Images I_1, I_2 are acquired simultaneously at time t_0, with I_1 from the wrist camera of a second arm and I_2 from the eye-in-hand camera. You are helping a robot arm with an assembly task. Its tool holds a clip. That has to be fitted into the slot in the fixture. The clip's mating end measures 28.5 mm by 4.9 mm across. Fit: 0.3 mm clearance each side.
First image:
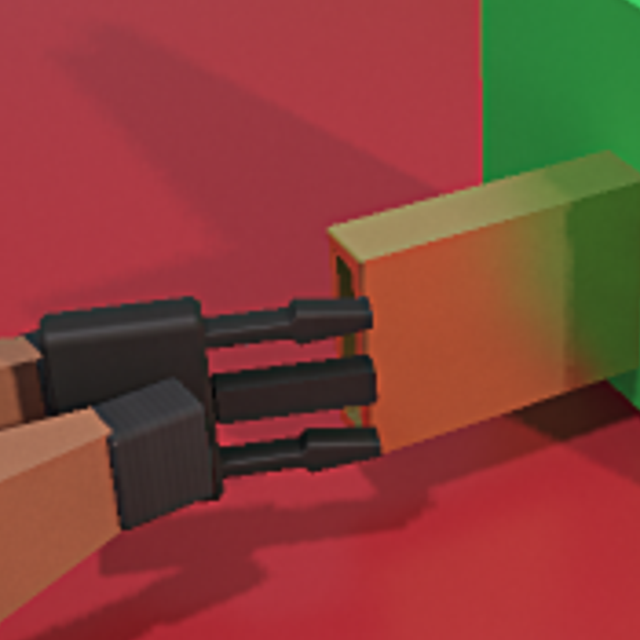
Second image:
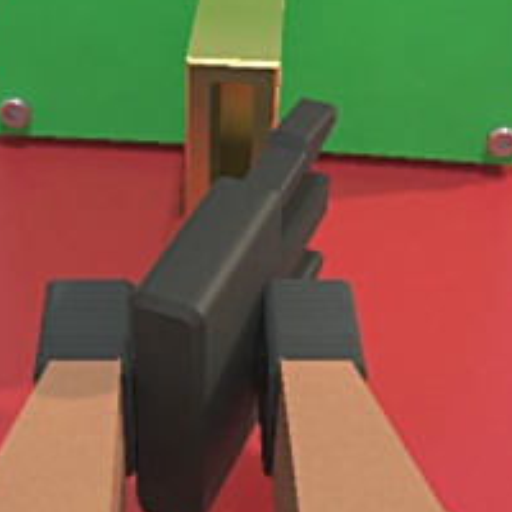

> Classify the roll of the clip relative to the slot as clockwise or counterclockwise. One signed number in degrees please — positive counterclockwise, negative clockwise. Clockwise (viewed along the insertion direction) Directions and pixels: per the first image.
0.0

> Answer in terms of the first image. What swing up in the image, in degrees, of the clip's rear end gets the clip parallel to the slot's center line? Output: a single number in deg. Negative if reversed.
-10.0

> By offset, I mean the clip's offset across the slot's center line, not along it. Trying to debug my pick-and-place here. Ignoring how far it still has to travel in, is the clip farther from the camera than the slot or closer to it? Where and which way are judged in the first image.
Closer

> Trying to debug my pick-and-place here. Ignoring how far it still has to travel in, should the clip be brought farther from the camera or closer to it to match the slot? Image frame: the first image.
Farther

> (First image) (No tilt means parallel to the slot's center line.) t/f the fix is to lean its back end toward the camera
true

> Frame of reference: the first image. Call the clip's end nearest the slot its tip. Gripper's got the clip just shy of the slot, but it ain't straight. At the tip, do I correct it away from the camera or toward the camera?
Away

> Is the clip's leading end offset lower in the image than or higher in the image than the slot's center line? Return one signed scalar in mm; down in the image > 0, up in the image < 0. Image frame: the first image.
5.9

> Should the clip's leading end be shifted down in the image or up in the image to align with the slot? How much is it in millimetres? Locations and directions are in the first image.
Up, 5.9 mm

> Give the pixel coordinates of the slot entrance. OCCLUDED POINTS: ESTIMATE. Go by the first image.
(349, 345)

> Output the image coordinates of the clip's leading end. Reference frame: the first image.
(375, 378)

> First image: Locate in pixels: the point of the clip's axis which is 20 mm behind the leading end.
(238, 396)

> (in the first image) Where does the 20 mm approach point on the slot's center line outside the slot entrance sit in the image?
(226, 382)

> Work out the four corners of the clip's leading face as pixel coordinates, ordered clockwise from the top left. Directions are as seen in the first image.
(367, 295), (372, 313), (382, 458), (377, 439)

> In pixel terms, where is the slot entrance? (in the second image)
(229, 180)

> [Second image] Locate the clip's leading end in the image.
(311, 186)

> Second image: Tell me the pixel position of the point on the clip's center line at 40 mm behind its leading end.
(187, 389)

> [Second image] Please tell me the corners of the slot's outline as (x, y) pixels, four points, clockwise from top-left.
(209, 81), (254, 84), (246, 270), (206, 267)

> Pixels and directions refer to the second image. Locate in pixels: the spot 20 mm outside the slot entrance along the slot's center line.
(217, 276)

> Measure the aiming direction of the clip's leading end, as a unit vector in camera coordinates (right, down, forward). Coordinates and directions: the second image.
[0.40, -0.58, 0.70]

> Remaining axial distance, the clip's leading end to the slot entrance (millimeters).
1.0 mm

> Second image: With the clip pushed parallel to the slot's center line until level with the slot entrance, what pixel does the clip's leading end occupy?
(311, 182)

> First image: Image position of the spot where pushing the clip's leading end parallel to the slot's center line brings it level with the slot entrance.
(381, 376)

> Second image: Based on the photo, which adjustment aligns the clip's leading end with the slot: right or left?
Left

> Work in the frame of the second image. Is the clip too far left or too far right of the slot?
right
